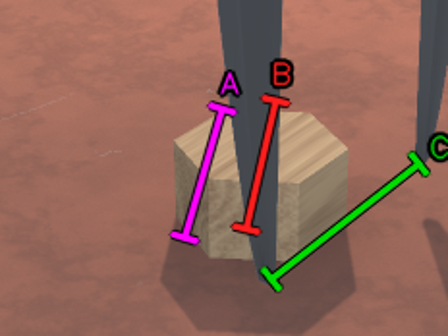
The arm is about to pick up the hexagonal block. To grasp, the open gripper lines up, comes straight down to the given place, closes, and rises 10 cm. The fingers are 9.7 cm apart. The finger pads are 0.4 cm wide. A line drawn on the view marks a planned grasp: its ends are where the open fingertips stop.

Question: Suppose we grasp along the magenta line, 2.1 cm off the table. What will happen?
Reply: A finger catches its edge, and pushes it aside.
